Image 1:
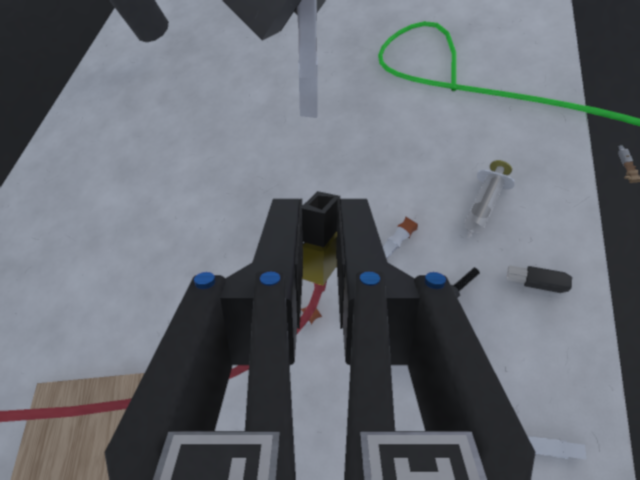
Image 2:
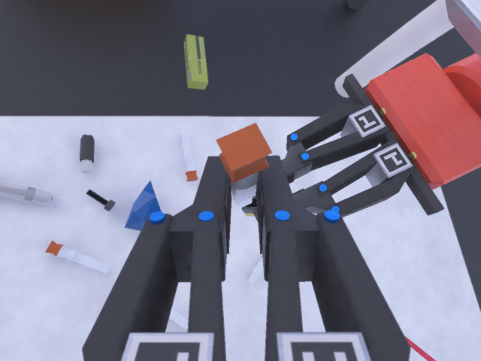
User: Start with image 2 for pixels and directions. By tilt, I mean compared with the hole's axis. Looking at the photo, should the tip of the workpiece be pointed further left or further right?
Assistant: It should be pointed further right.
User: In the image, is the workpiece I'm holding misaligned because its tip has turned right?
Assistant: No
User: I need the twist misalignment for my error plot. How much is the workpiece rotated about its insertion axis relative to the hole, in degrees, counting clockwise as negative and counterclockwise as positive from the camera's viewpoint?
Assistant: 25°
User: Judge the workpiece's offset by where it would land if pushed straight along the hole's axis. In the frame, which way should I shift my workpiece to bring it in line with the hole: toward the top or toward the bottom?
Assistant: top
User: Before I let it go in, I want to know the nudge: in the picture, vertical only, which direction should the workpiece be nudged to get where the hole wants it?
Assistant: Up
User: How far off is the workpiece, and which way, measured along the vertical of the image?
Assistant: 4.7 mm toward the bottom
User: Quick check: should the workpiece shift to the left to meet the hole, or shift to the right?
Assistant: It should shift to the right.
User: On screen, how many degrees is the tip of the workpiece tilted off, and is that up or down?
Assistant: 3°, down
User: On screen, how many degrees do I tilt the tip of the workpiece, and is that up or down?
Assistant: 3°, up
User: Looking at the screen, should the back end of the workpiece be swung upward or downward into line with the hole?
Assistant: downward
